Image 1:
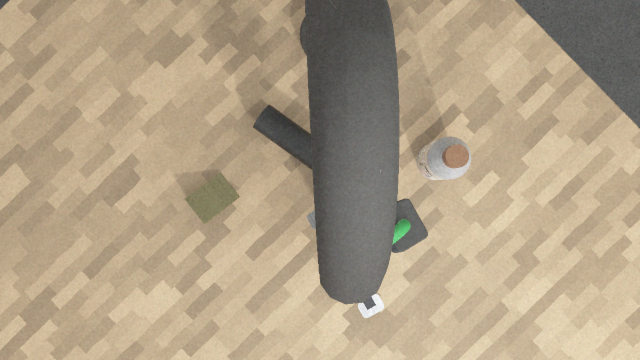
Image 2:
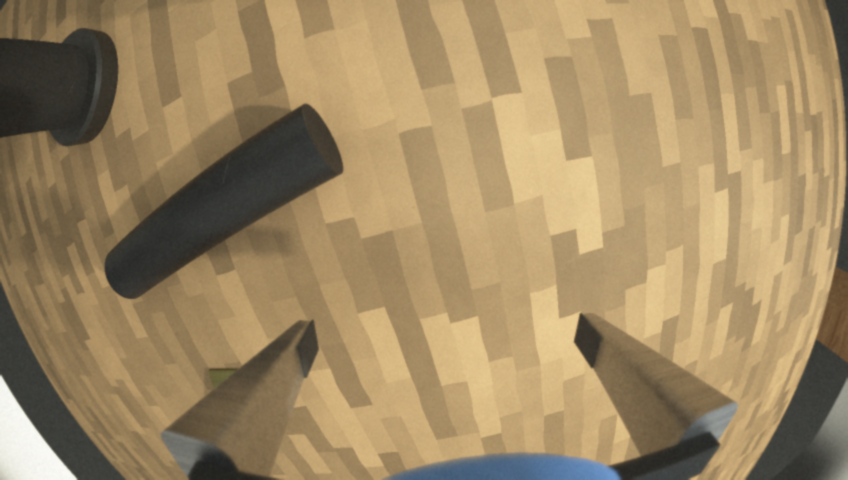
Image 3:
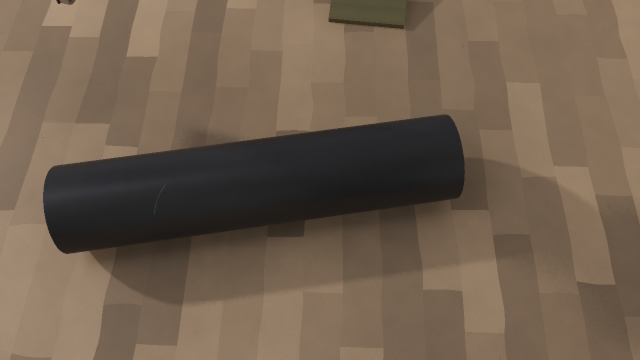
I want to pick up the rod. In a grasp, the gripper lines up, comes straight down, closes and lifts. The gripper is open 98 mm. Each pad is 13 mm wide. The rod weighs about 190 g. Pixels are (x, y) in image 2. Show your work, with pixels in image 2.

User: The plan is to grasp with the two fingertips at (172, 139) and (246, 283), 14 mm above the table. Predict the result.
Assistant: Way in: clear.
The fingers overlap it by 26 mm from their tips.
Width at the pads: 38 mm
Once gripped, the pads press on it head-on.
Weight: about 190 g
Center of mass: (198, 216), 2 mm horizontally from the middle of where it's gripped
The pads can hold that.
Answer: It's held firmly, and lifts cleanly.
